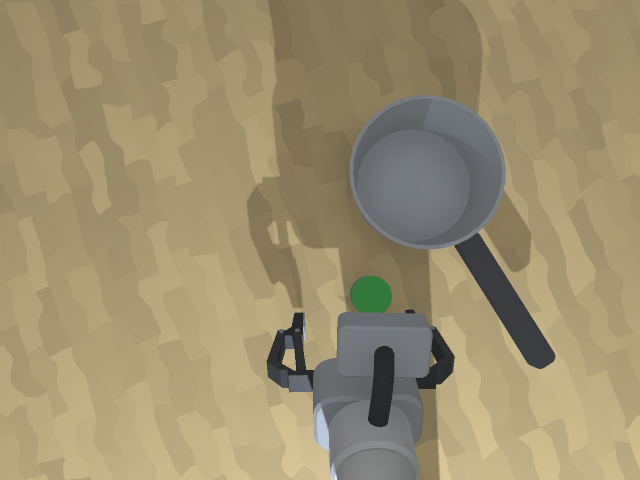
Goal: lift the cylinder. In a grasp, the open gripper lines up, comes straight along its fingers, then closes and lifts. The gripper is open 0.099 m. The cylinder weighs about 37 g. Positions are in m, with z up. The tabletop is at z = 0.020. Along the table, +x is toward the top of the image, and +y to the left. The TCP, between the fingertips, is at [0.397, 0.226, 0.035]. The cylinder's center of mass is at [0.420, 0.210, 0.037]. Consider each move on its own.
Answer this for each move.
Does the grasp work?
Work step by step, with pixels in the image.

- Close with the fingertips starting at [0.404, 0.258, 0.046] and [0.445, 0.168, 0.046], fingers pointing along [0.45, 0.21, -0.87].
Open fingertips: [322, 311] and [412, 269]
Their height above the table: 0.026 m
Way in: clear.
The fingers overlap it by 0.013 m from their tips.
Width at the pads: 0.038 m
Once gripped, the pads press on it head-on.
Weight: about 37 g
Center of mass: [370, 295]
The pads can hold that.
Answer: Yes.

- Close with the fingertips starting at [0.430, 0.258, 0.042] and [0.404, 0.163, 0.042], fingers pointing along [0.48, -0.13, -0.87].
Open fingertips: [322, 284] and [418, 311]
Their height above the table: 0.022 m
Way in: clear.
The fingers overlap it by 0.018 m from their tips.
Width at the pads: 0.038 m
Once gripped, the pads press on it head-on.
Weight: about 37 g
Center of mass: [370, 295]
The pads can hold that.
Answer: Yes.

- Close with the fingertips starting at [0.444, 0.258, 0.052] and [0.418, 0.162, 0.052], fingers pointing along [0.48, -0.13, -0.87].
Open fingertips: [323, 270] and [420, 297]
Their height above the table: 0.032 m
Way in: clear.
The fingers overlap it by 0.007 m from their tips.
Width at the pads: 0.038 m
Once gripped, the pads press on it head-on.
Weight: about 37 g
Center of mass: [370, 295]
The pads can hold that.
Answer: Yes.

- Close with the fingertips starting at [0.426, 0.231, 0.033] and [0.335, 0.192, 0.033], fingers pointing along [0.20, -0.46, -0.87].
Open fingertips: [348, 288] and [387, 379]
Their height above the table: 0.013 m
Way in: a finger hits the cylinder at [353, 286].
Answer: No.

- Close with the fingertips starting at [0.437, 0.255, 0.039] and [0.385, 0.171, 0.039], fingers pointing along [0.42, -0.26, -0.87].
Open fingertips: [325, 277] and [409, 330]
Their height above the table: 0.019 m
Way in: clear.
The fingers overlap it by 0.018 m from their tips.
Width at the pads: 0.038 m
Once gripped, the pads press on it about 5° from head-on.
Weight: about 37 g
Center of mass: [370, 295]
The pads can hold that.
Answer: Yes.
